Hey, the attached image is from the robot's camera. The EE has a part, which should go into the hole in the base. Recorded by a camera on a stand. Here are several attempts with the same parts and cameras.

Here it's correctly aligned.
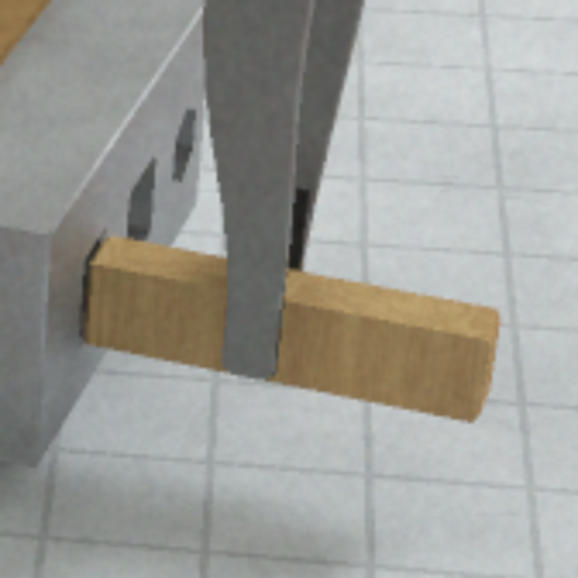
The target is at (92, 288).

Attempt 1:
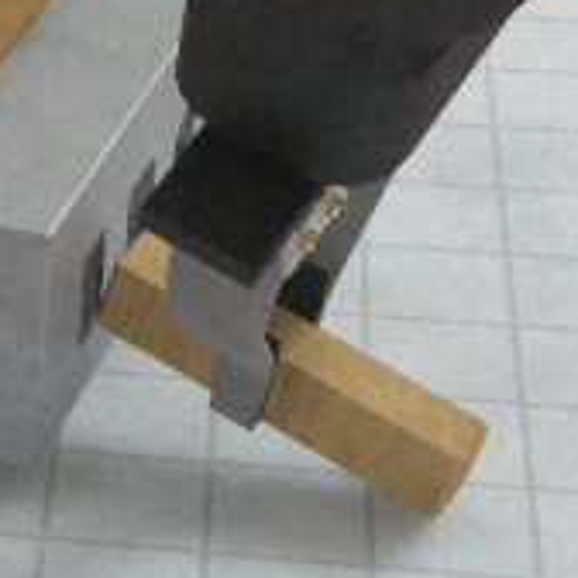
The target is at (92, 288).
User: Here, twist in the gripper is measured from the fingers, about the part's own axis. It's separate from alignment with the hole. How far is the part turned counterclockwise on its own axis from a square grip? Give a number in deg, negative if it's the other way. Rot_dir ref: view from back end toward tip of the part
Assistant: -16
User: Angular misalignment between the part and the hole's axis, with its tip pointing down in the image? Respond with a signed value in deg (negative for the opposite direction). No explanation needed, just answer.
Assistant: -19
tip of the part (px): (118, 275)
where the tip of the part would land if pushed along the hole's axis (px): (103, 272)
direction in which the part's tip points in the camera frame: [-0.80, -0.51, 0.32]

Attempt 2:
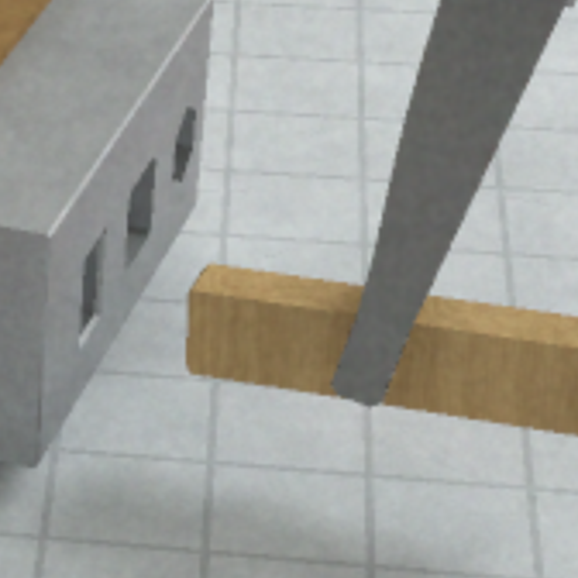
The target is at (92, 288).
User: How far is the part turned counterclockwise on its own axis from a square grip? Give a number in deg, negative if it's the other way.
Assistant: -2
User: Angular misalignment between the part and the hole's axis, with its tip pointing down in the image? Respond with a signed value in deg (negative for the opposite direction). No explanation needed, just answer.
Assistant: 2
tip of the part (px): (193, 317)
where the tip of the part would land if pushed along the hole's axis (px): (92, 297)
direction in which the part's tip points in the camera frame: [-0.90, -0.16, 0.40]

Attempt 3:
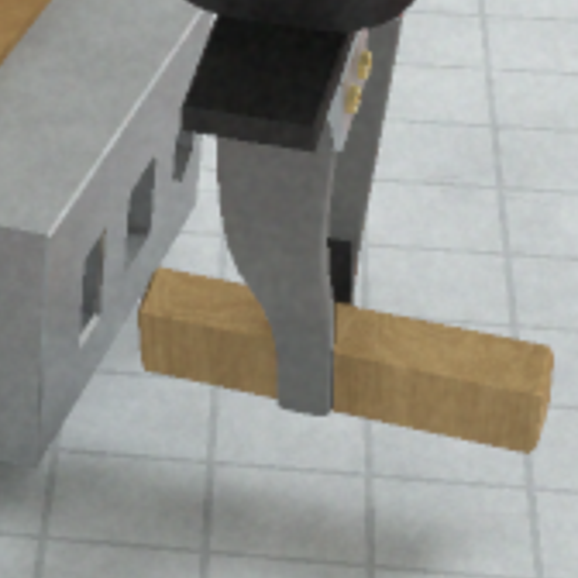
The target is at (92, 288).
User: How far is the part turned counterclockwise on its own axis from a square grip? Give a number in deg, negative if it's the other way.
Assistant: 0
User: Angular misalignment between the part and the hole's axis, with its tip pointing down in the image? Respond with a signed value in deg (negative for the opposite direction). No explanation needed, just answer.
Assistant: -1
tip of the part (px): (146, 317)
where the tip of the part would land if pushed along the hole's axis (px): (92, 307)
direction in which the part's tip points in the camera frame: [-0.90, -0.22, 0.38]

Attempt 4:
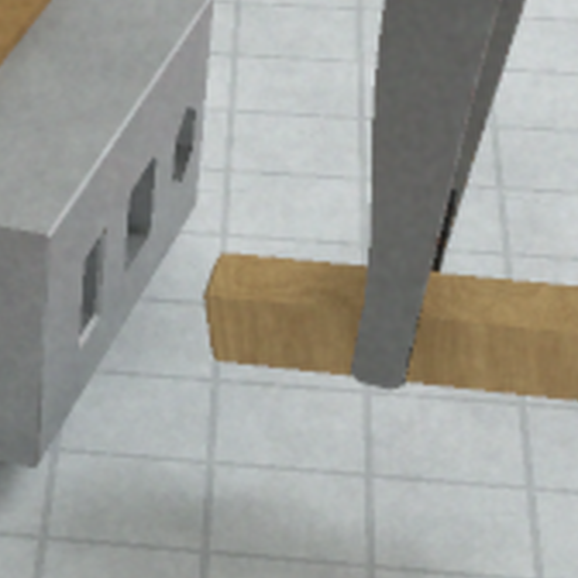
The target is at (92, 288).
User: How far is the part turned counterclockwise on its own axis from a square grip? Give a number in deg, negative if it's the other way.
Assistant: 17
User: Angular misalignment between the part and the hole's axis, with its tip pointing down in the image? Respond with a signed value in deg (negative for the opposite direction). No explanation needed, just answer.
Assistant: 5
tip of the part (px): (213, 306)
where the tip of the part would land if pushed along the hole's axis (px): (96, 283)
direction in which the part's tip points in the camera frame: [-0.90, -0.12, 0.42]

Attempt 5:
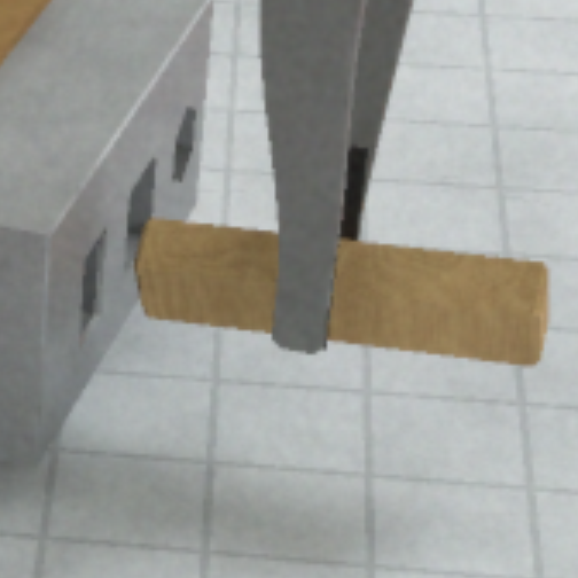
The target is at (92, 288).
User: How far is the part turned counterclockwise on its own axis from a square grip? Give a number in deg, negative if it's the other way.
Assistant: 28
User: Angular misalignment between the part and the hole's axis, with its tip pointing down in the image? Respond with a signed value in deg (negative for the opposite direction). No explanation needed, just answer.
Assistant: 4
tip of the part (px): (143, 267)
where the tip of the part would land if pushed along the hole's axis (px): (108, 260)
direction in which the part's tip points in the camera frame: [-0.92, -0.14, 0.38]

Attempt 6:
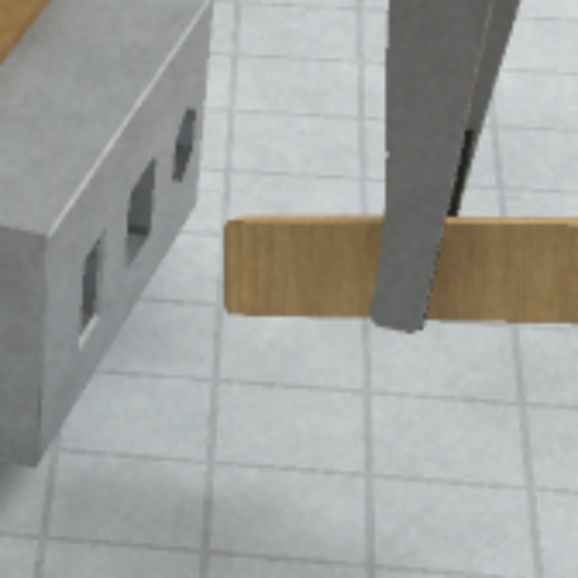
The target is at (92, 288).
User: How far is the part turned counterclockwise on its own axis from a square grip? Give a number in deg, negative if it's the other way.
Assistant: -21
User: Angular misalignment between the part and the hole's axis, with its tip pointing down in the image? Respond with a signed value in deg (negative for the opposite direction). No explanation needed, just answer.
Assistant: 9
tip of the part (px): (231, 264)
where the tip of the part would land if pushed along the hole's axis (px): (111, 241)
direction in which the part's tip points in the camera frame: [-0.88, -0.04, 0.47]

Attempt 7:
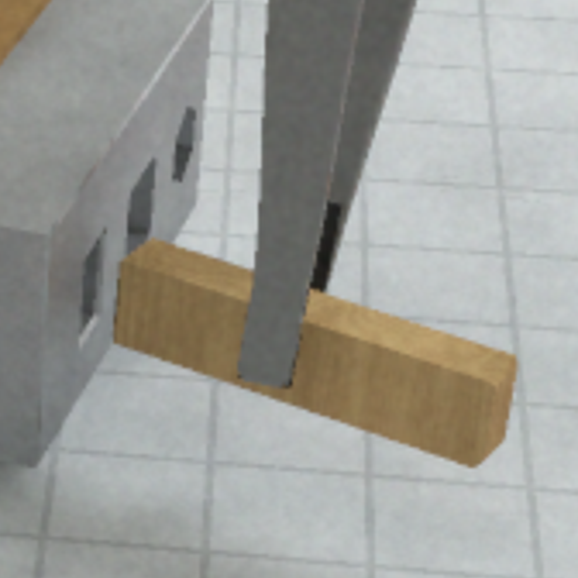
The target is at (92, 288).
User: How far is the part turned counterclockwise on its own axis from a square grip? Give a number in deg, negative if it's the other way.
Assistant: 22
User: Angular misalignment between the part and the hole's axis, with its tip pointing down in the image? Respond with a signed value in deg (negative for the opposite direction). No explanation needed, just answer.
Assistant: -7
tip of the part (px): (128, 288)
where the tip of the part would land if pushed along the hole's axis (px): (92, 282)
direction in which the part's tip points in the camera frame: [-0.78, -0.32, 0.53]
